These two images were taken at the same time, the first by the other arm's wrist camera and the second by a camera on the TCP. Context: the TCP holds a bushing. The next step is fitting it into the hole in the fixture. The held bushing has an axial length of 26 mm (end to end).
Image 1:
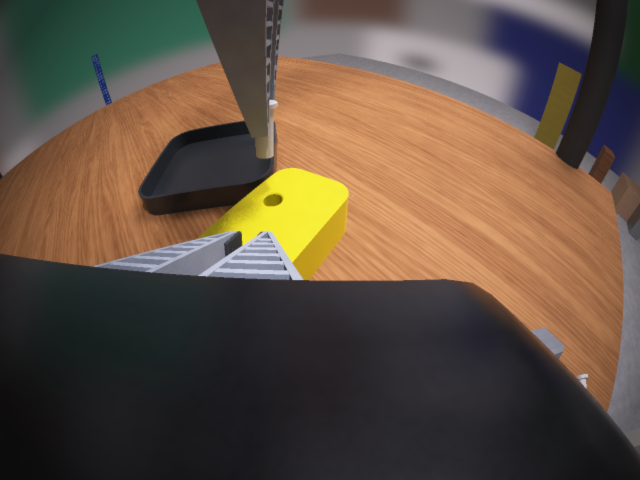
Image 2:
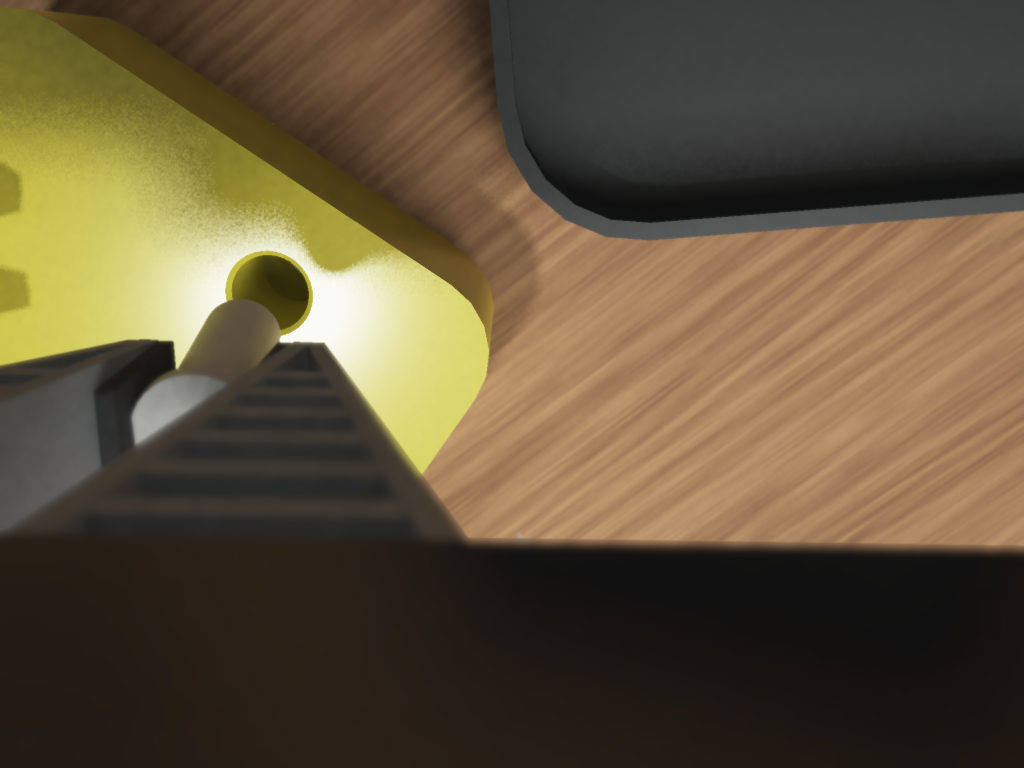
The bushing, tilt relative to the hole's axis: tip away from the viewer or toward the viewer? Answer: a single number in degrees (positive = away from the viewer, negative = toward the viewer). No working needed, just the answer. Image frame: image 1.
-4
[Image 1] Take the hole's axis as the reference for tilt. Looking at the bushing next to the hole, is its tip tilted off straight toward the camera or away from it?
Its tip is tilted off toward the camera.
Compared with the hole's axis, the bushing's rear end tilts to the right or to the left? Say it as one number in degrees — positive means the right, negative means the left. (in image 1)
6
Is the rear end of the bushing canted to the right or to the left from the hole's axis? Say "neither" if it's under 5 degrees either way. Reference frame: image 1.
Right
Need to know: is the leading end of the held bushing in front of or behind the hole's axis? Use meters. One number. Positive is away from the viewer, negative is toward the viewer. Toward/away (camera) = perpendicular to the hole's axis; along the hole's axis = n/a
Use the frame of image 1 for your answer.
0.0030
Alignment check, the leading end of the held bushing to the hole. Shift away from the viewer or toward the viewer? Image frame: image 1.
Toward
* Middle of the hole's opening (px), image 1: (272, 199)
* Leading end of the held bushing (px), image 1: (264, 154)
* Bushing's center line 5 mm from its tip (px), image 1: (264, 145)
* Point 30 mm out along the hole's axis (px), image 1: (264, 149)
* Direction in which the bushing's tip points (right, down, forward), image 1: [-0.08, 0.73, 0.68]
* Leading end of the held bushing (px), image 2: (242, 334)
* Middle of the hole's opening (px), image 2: (269, 294)
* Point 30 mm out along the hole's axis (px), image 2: (205, 353)
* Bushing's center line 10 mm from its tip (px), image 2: (227, 367)
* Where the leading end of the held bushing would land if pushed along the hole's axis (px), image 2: (290, 288)
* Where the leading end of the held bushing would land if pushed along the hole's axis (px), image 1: (271, 195)
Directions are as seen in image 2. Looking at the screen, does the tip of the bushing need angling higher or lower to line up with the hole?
Lower
